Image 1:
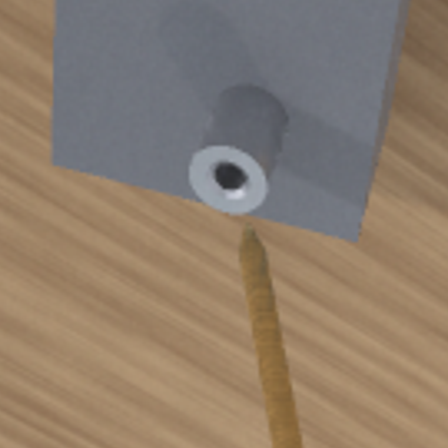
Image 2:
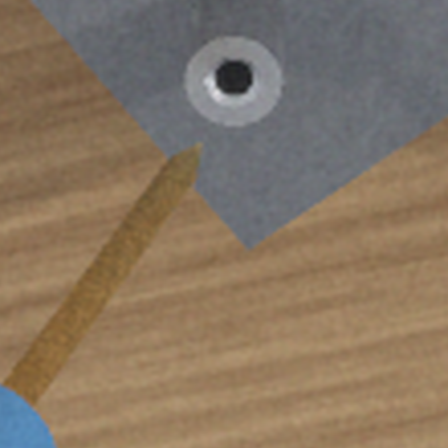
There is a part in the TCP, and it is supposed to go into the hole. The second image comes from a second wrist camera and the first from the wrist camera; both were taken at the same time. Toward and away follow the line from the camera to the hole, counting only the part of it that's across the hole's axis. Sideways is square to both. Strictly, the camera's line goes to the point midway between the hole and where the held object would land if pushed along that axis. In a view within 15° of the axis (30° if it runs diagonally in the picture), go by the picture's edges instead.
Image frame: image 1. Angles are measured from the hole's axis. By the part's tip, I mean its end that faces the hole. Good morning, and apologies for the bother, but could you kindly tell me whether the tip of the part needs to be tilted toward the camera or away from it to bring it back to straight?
Away
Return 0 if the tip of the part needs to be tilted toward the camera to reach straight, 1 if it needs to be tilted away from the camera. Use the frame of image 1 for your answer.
1
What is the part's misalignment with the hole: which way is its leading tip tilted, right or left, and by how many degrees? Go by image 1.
Left, 19 degrees
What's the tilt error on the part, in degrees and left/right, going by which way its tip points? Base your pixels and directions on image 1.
19° left
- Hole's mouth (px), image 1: (228, 180)
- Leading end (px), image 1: (246, 223)
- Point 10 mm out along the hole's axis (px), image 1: (208, 232)
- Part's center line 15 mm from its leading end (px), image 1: (266, 331)
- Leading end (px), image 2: (199, 144)
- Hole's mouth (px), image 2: (233, 81)
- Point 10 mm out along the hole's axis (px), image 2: (229, 137)
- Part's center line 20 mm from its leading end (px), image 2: (99, 283)
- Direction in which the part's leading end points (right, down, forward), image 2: [0.37, -0.60, 0.70]
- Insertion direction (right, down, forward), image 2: [0.06, -0.57, 0.82]
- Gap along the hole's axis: 7.1 mm
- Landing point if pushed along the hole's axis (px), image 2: (204, 105)
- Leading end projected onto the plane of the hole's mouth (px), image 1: (259, 187)
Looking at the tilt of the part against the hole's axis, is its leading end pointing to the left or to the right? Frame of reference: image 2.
Right
